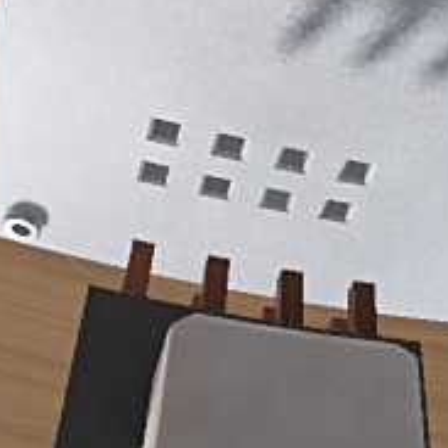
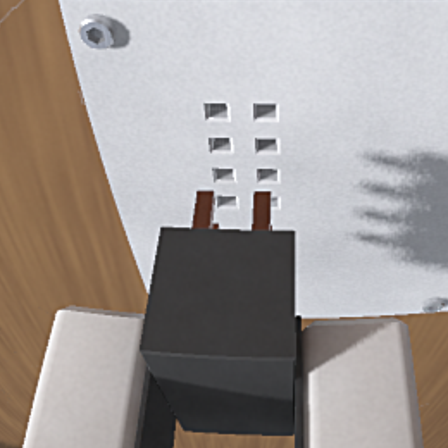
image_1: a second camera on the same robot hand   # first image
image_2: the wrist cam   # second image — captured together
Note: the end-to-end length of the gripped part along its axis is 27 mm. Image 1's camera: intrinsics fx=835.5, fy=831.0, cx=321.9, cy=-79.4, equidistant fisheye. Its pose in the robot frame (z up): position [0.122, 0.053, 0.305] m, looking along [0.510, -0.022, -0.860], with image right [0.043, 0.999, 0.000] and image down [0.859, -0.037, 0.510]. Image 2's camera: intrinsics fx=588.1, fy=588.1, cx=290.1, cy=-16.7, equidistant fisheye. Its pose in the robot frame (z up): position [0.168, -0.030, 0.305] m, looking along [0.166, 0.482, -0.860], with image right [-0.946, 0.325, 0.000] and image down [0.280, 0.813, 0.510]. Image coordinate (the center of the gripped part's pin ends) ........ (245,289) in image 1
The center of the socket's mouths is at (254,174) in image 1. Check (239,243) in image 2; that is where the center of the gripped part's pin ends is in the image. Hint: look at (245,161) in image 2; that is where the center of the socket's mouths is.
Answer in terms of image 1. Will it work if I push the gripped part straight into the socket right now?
Yes. It's lined up and straight, so push it straight in.

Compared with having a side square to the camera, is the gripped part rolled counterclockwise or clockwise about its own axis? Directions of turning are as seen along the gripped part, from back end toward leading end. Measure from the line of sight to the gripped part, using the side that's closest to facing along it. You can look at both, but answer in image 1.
clockwise

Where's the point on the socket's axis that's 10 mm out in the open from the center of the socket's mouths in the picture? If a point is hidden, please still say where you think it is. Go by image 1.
(249,237)

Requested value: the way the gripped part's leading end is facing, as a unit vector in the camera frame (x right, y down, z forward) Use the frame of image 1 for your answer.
[0.00, -0.51, 0.86]

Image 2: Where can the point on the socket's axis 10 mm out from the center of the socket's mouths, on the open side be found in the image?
(242,206)

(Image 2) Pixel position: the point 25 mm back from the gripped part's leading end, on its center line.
(229,391)

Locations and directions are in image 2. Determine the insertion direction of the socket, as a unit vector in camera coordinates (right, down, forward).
[0.00, -0.51, 0.86]

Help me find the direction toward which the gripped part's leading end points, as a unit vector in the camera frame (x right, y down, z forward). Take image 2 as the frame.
[0.00, -0.51, 0.86]

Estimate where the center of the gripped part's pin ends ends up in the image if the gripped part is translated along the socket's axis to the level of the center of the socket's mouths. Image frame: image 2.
(245,161)

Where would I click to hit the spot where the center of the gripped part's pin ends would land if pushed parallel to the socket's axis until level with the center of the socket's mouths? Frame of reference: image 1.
(254,174)

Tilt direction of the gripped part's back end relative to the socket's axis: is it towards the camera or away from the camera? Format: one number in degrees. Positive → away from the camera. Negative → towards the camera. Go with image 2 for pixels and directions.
0
